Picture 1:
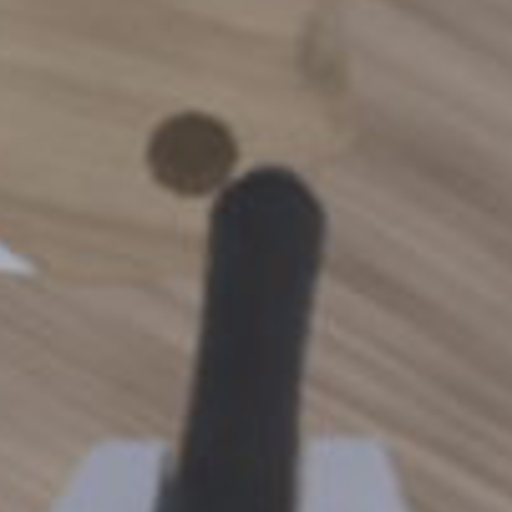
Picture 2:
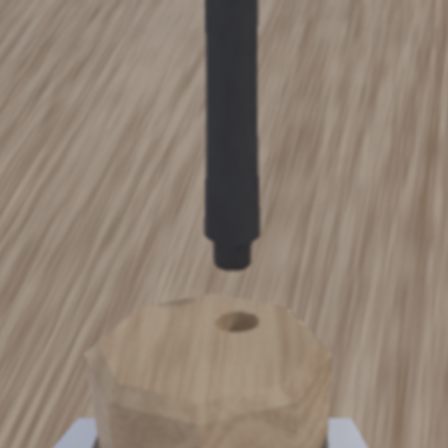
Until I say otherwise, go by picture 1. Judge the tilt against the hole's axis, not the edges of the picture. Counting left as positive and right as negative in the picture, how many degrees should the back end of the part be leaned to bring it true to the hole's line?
-5.4°
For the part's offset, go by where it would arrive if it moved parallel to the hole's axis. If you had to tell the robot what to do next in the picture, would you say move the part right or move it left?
I'd say move it left.
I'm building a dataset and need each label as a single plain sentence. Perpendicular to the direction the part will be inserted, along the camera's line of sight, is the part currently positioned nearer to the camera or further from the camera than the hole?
It is positioned further from the camera.
